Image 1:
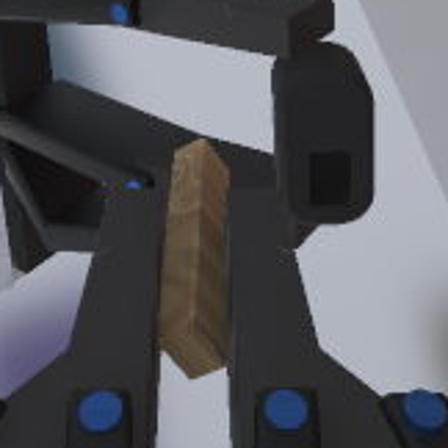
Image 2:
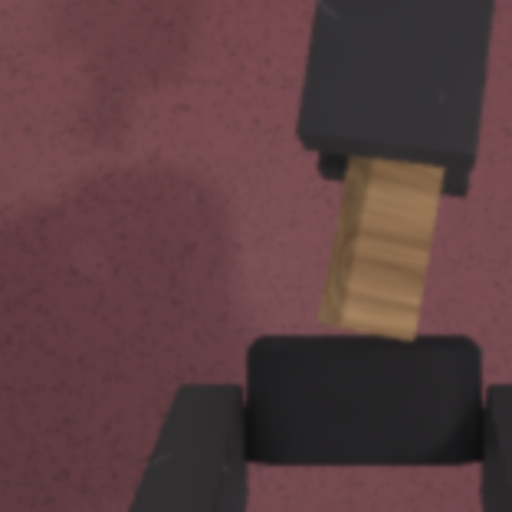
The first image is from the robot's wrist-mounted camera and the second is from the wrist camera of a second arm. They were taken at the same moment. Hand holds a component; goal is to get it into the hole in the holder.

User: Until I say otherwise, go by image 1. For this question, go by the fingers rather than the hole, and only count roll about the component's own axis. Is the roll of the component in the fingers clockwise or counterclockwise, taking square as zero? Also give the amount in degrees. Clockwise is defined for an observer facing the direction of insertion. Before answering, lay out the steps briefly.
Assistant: Across its leading end, its midline runs from (188, 168) to (217, 154)
Square in the fingers, that would run from (185, 161) to (220, 162)
So it's rolled about 32° counterclockwise
Answer: Counterclockwise, 32°

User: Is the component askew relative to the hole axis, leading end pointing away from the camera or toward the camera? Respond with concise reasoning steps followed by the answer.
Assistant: Leading end at (202, 161)
30 mm back along its center line: (195, 292)
If it were straight, that would be at (197, 261)
The difference has a component of 32.7 px away from the camera
At about 5.8 px/mm, that's 32.7 / 5.8 = 5.6 mm
Its rear end leans asin(5.6 / 30) = 11° that way, so its leading end points toward the camera
Answer: Toward

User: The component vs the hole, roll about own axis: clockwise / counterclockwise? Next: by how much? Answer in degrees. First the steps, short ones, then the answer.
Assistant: Across its leading end, its midline runs from (188, 168) to (217, 154)
Matched to the hole, that would run from (185, 162) to (220, 161)
So it's rolled about 28° counterclockwise
Answer: Counterclockwise, 28°

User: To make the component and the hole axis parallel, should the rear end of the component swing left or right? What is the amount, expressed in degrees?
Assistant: Right, 2°

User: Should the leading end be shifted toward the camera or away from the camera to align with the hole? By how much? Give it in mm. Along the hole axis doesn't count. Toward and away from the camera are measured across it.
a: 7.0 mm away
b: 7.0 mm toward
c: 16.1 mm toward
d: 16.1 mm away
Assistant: a
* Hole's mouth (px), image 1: (330, 179)
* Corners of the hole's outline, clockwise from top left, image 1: (308, 153), (351, 151), (352, 205), (310, 207)
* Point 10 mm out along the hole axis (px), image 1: (338, 209)
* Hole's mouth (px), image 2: (404, 335)
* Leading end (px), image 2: (365, 331)
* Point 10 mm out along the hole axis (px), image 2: (403, 265)
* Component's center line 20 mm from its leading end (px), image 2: (396, 165)
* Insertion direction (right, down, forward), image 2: [0.00, 0.97, -0.23]
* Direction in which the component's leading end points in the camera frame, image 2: [-0.19, 0.96, -0.20]
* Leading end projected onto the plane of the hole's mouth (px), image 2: (365, 341)
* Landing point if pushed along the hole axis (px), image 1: (203, 158)

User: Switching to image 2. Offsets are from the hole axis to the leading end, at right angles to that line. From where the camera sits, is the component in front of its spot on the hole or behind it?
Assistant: in front

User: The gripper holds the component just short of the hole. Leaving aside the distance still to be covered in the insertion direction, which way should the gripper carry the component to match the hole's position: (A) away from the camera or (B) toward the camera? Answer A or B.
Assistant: A
